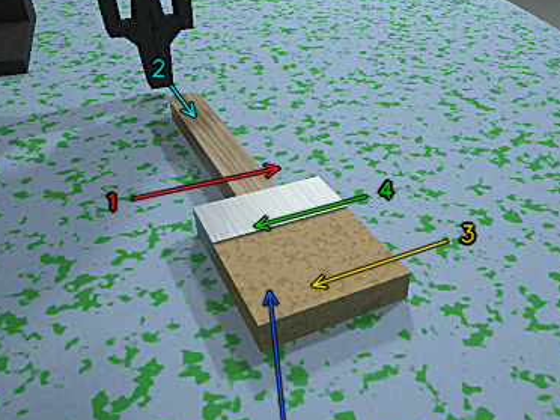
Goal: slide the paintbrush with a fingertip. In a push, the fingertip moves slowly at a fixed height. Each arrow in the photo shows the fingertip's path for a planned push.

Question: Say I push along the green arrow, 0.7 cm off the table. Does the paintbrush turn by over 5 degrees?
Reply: Yes.

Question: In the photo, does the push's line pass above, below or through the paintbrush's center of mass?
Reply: Below it

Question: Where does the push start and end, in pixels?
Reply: From [366, 196] to [255, 226]
